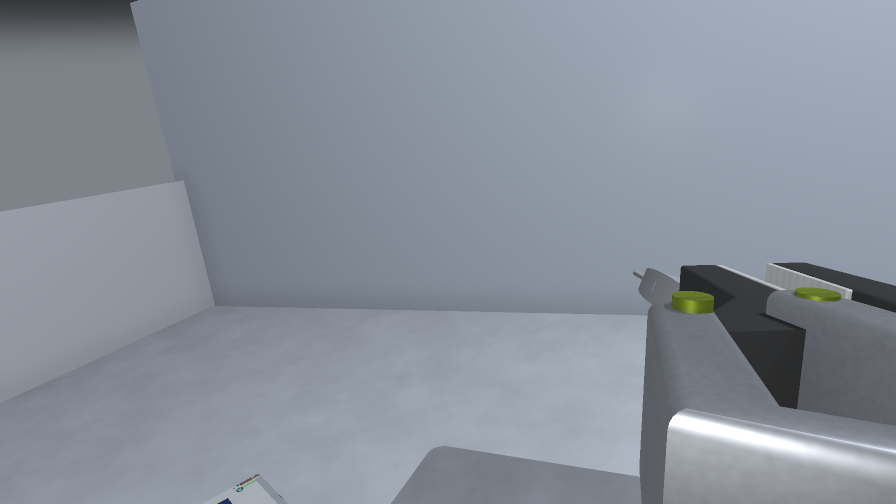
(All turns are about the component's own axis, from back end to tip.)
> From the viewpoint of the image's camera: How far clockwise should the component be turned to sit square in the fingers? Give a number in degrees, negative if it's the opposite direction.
-20
